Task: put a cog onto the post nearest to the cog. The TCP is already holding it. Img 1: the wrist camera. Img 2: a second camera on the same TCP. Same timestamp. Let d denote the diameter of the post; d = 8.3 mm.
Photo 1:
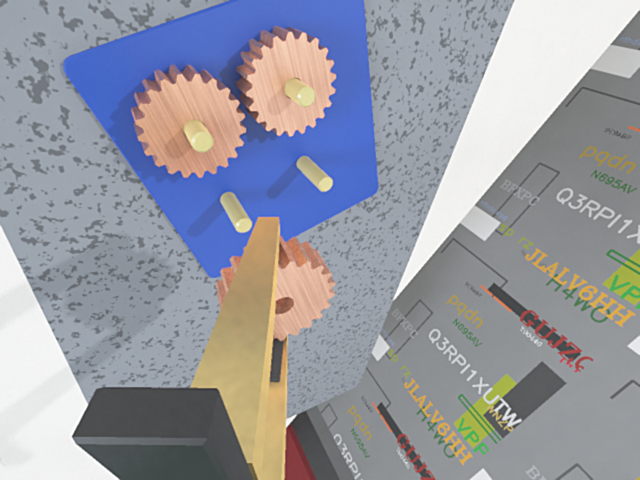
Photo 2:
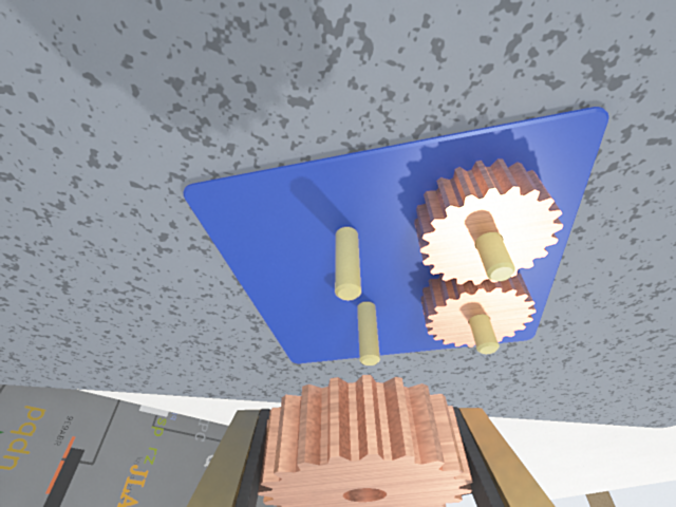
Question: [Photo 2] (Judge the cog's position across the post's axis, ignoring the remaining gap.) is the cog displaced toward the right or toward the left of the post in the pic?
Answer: toward the right
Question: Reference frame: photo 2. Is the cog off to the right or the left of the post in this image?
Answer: The right
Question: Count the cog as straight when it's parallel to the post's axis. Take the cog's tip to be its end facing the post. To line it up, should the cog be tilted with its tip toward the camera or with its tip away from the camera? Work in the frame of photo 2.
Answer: Tilt it 5.5° with its tip toward the camera.
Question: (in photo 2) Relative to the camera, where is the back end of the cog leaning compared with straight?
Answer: Toward the camera
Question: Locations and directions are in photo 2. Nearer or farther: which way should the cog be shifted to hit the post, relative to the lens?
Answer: Farther
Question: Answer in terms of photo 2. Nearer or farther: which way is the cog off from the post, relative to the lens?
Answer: Nearer
